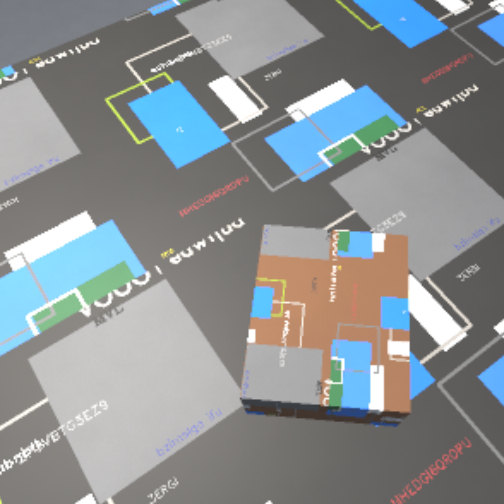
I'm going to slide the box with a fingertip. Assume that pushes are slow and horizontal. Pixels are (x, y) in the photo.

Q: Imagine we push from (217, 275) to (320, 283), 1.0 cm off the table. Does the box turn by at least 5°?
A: Yes.
